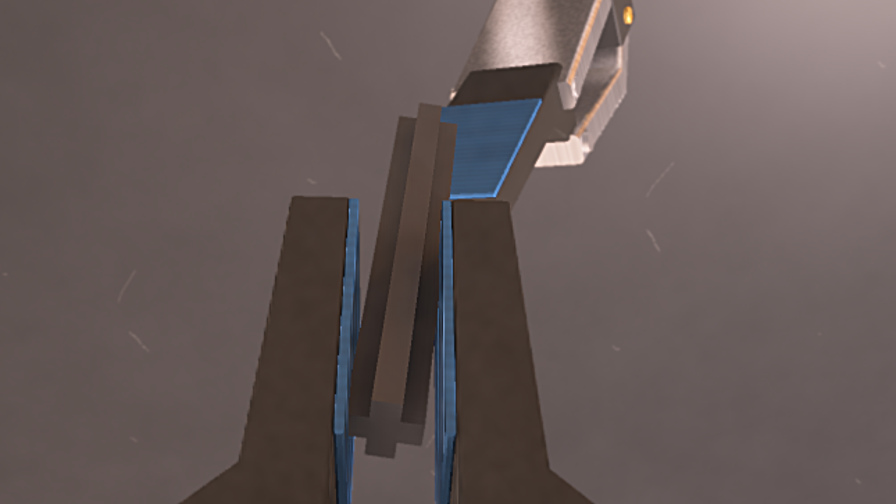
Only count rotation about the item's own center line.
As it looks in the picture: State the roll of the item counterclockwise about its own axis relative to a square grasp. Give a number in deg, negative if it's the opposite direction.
-5.0
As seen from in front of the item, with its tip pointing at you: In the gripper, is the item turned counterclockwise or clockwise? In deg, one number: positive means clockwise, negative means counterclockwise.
-5.0
